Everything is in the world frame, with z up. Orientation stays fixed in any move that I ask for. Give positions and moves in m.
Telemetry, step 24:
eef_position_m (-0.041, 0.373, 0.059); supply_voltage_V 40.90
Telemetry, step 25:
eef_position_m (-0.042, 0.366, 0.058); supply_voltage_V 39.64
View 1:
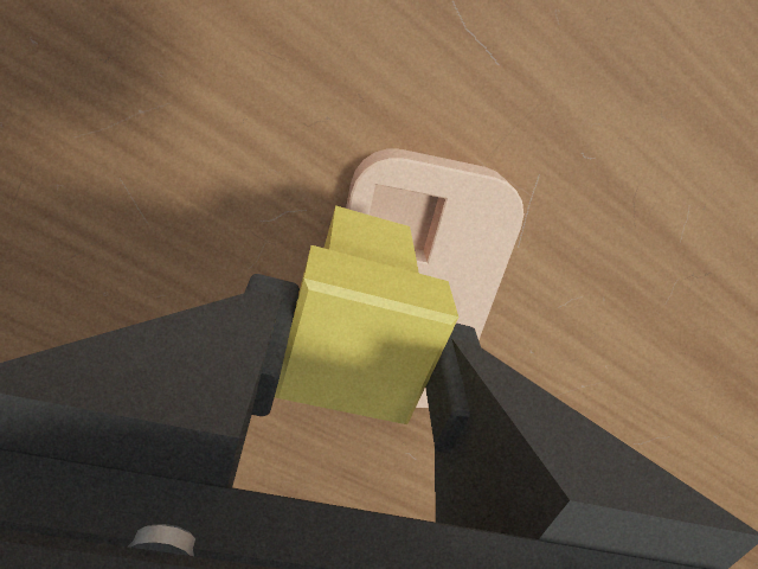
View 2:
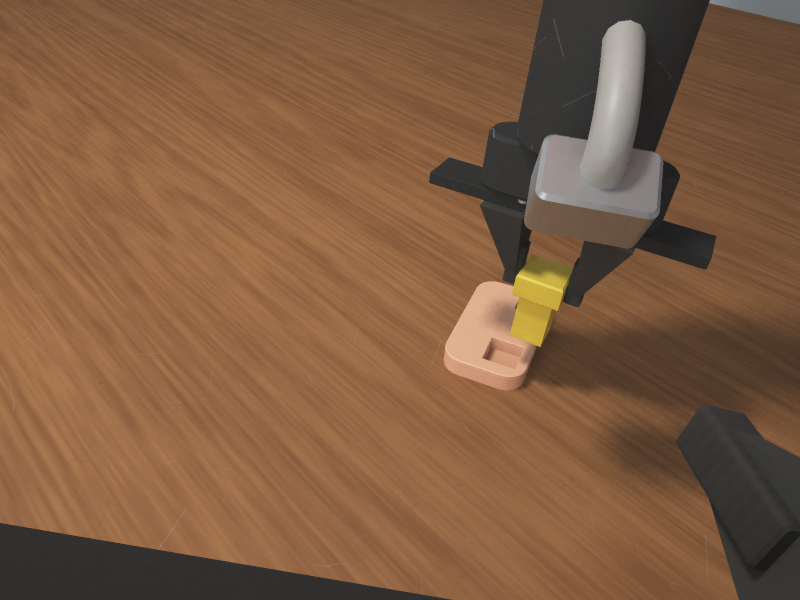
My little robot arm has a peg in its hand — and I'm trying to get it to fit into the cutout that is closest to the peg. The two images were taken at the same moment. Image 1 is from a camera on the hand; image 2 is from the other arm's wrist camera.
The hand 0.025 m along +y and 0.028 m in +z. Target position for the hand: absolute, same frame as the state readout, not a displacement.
(-0.042, 0.391, 0.086)
